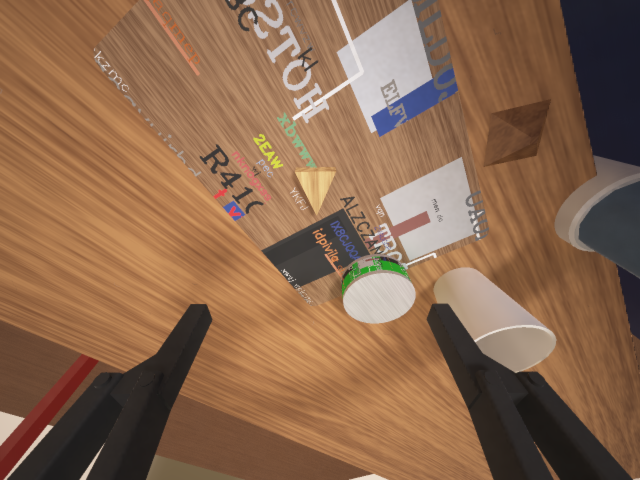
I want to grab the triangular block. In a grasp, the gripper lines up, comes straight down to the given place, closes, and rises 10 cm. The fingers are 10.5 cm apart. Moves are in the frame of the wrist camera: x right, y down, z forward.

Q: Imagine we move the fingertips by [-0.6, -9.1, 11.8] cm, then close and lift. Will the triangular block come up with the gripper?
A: Yes.
